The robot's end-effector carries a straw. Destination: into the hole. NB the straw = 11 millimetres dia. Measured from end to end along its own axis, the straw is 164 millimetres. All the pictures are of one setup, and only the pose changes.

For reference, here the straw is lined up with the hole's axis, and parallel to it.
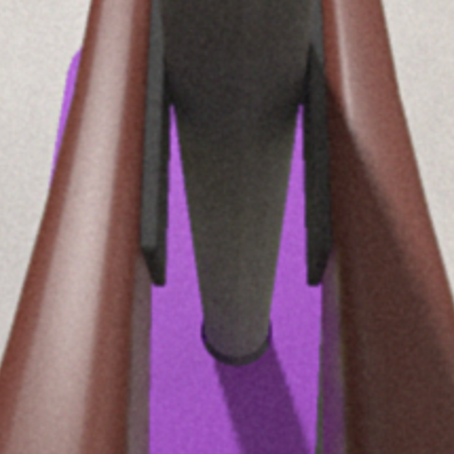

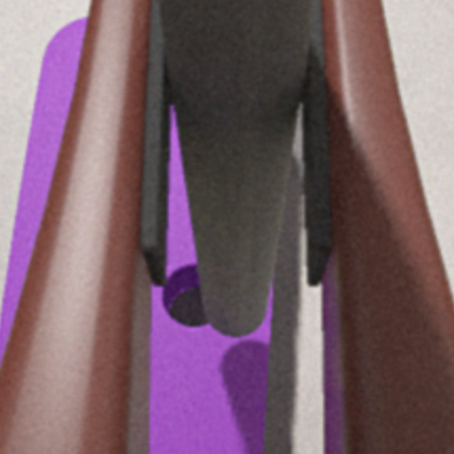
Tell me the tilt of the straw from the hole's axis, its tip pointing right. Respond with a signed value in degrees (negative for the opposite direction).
0

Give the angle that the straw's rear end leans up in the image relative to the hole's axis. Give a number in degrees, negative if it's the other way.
-2
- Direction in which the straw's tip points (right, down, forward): [0.00, 0.44, 0.90]

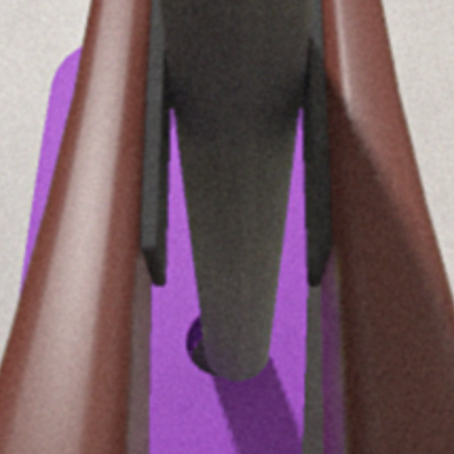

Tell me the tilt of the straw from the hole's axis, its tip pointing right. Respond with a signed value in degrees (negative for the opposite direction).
0

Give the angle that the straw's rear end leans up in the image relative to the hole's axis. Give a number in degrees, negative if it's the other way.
2
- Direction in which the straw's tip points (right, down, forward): [0.00, 0.51, 0.86]

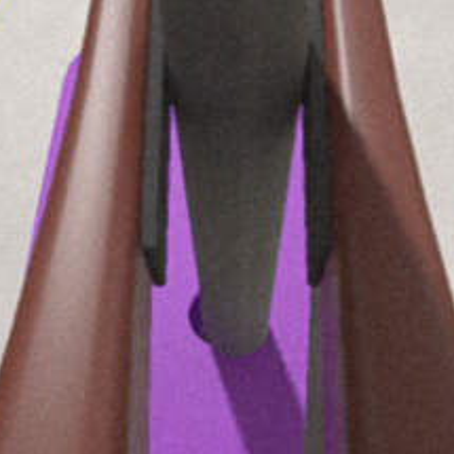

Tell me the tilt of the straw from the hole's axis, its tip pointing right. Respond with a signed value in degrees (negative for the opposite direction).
-2

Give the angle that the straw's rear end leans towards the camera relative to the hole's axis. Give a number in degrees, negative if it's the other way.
8
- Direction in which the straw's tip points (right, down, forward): [0.00, 0.47, 0.88]

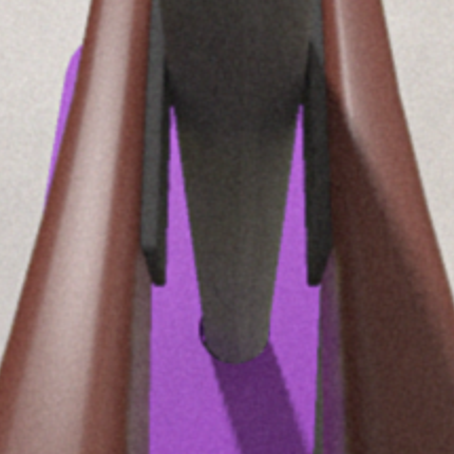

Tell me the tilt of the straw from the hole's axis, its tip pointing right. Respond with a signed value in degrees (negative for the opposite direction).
0

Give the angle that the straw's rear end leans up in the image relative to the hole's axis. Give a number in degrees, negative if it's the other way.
0
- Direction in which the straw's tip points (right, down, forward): [0.00, 0.48, 0.88]

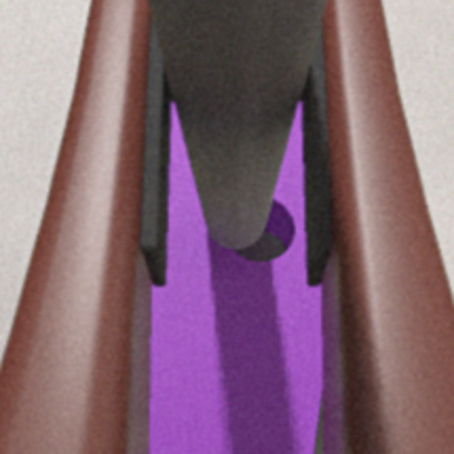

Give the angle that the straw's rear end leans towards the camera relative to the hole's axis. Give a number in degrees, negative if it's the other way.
13
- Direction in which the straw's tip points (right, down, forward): [0.00, 0.27, 0.96]

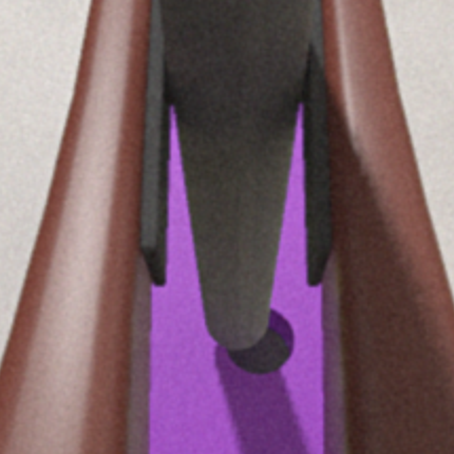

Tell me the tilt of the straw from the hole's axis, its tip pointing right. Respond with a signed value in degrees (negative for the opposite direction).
0

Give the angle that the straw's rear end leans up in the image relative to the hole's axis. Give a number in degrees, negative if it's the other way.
0
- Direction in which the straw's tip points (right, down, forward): [0.00, 0.46, 0.89]

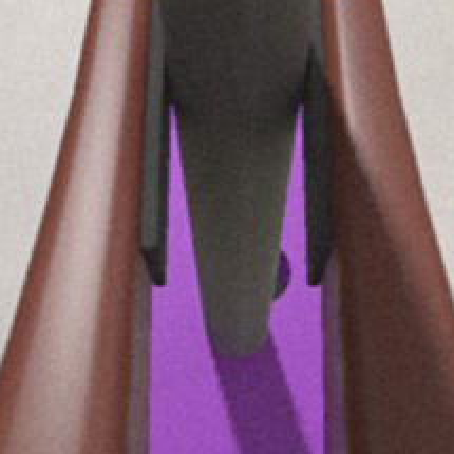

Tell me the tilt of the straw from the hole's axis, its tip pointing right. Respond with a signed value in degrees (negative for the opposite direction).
0

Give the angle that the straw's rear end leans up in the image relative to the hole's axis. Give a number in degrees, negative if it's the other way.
0
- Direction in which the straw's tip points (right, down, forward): [0.00, 0.47, 0.88]
